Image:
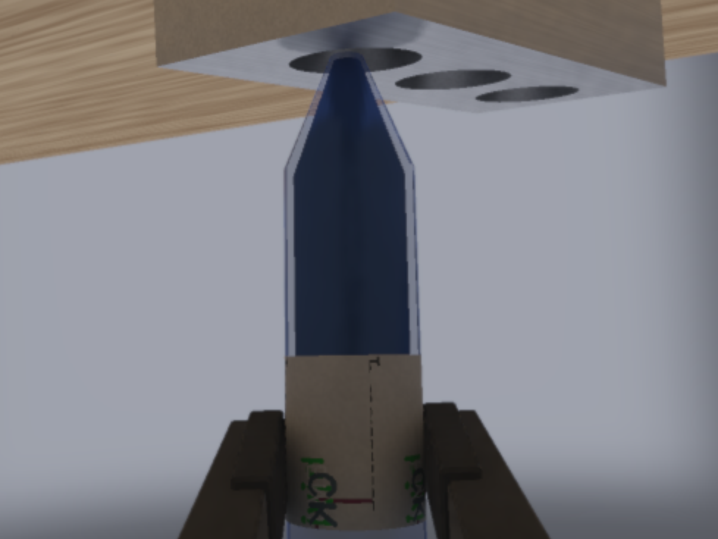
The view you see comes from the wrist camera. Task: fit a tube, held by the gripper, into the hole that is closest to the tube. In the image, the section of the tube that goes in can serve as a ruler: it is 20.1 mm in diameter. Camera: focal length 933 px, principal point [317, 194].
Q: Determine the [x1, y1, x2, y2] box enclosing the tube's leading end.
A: [330, 51, 362, 61]
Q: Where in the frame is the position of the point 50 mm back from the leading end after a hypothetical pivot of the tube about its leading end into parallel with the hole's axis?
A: [363, 378]
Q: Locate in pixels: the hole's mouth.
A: [355, 61]
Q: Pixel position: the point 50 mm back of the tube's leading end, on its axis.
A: [353, 382]
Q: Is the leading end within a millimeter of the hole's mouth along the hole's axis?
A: Yes
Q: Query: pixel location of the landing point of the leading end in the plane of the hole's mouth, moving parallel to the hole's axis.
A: [346, 53]
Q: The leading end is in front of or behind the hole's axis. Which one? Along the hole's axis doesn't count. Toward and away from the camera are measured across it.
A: In front
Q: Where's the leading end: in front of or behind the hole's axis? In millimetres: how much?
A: In front, 7 mm
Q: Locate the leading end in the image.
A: [346, 56]
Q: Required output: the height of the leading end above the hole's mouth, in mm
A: 0 mm
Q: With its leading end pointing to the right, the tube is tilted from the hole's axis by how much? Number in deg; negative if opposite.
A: 2
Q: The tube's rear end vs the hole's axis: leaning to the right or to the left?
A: Left
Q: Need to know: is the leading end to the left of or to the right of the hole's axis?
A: Left
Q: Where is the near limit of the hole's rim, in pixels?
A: [354, 48]
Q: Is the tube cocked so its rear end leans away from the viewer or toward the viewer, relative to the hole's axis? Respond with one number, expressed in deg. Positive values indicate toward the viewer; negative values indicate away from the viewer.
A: 7
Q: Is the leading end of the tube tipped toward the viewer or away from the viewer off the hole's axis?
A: Away
